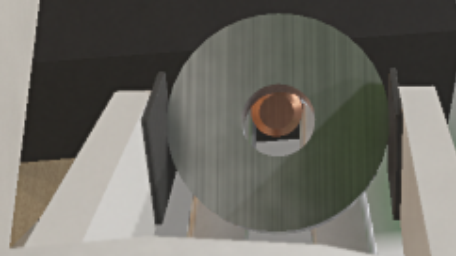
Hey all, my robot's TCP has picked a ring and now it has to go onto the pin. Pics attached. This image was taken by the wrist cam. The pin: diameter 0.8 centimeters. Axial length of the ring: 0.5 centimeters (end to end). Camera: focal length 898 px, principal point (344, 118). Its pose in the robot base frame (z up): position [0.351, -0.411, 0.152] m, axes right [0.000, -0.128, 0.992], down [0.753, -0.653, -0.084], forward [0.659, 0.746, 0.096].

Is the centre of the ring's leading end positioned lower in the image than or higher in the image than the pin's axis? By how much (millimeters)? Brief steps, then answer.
Leading end at (280, 126), pin at (276, 112)
Gap along the axis ≈ 5.8 mm
Pushed straight on, it lands at (280, 122)
Its miss has a component of 10.0 px down in the image
Scale that way ≈ 6.38 px/mm
Offset = 10.0 / 6.38 = 1.6 mm
=> lower, 1.6 mm
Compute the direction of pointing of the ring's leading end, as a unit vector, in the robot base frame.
[0.80, 0.60, 0.07]
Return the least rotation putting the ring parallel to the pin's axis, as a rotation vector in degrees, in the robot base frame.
[-2, 1, 19]
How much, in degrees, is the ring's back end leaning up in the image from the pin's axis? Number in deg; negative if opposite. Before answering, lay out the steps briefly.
Leading end at (280, 126)
10 mm back along its center line: (275, 112)
If it were straight, that would be at (280, 135)
The difference has a component of 23.0 px up in the image
At about 7.17 px/mm, that's 23.0 / 7.17 = 3.2 mm
Its back end leans asin(3.2 / 10) = 19° that way, so its leading end points down in the image
=> 19
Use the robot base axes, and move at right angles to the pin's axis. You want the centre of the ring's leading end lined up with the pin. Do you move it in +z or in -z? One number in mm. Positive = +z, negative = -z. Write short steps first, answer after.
Move right ≈ -0.6 mm, along [0.04, -0.07, 1.00]
Move down in the image ≈ -1.6 mm, along [0.82, -0.56, -0.07]
z: -0.6 × 1.0 + -1.6 × -0.07 = -0.5 mm
=> -0.5
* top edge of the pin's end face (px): (276, 94)
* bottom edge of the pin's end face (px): (276, 129)
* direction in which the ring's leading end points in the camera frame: [-0.01, 0.21, 0.98]
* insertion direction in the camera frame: [-0.07, -0.12, 0.99]
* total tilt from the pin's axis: 19 deg
